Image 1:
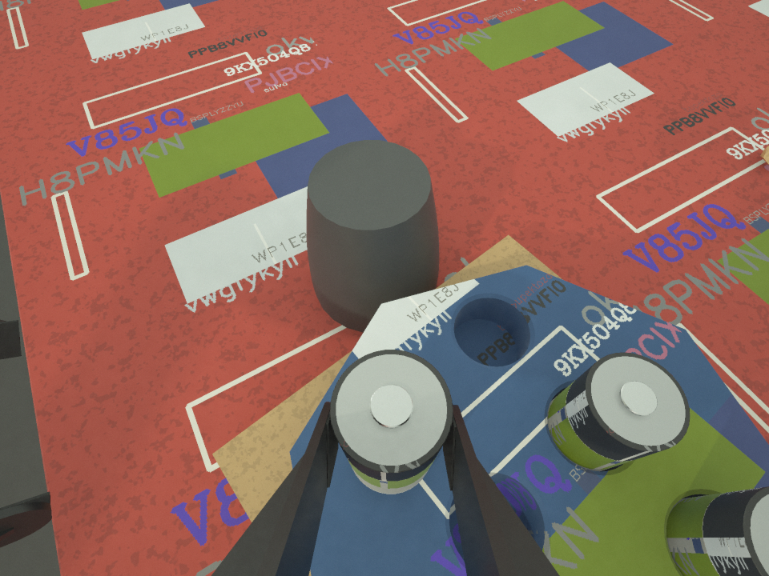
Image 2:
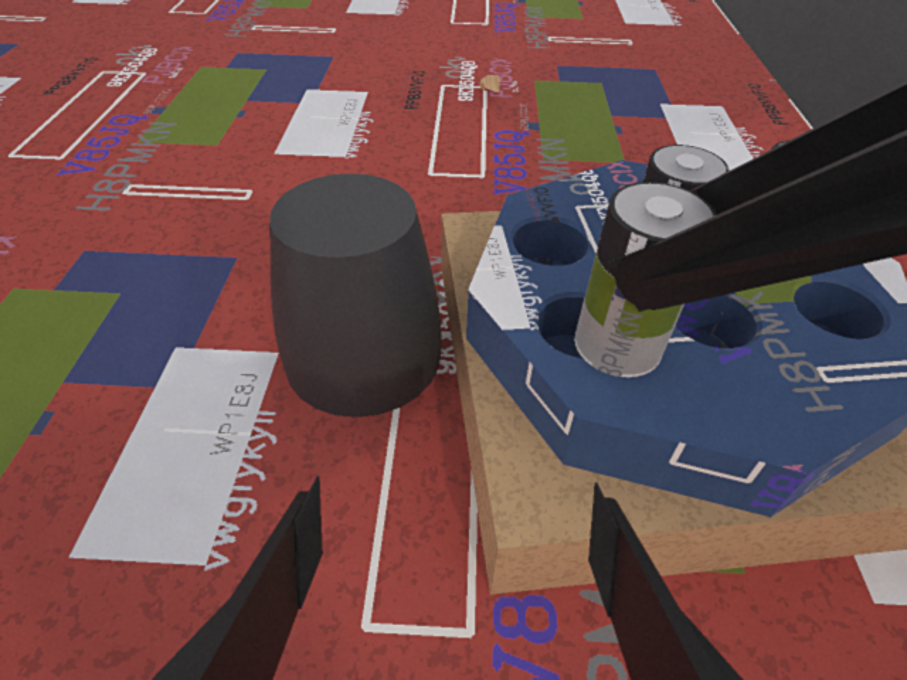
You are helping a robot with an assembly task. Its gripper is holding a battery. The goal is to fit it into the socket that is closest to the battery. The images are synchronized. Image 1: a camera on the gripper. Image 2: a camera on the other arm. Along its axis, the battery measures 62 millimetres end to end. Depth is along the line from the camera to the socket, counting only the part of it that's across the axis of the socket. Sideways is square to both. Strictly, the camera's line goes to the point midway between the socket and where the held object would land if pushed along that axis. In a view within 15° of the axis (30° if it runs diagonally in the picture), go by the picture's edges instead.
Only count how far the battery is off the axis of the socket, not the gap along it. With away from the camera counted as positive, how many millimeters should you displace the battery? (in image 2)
7.3 mm

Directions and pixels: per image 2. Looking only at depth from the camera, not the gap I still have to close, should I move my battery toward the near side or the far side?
Toward the far side.

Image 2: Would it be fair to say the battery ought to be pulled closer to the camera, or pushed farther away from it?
pushed

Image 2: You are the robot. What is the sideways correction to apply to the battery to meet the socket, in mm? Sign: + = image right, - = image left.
-15.4 mm

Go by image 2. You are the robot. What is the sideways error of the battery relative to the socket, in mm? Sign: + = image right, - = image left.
+15.4 mm

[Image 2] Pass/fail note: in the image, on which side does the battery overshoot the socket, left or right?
Right
